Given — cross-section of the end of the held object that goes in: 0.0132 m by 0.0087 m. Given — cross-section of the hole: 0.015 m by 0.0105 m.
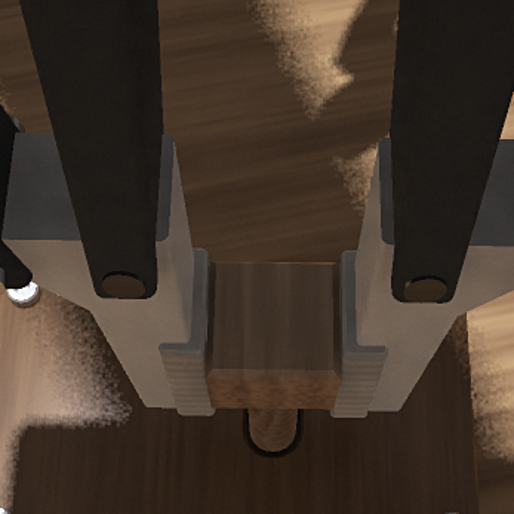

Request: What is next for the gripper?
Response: It's lined up and straight, so guide it straight in.

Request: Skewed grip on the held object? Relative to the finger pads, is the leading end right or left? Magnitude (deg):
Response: 0°

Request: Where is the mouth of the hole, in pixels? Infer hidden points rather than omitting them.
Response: [272, 418]

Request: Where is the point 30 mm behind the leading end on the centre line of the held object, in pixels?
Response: [273, 340]

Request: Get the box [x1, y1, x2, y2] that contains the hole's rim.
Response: [245, 383, 300, 455]

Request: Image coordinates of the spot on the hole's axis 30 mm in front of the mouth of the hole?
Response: [274, 339]

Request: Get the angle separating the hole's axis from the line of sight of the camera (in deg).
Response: 23°

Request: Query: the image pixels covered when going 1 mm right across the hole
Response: 5.3

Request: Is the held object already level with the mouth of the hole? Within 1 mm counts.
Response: yes

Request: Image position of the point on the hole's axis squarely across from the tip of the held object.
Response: [272, 418]

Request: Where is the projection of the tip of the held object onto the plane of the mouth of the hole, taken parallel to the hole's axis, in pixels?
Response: [272, 419]
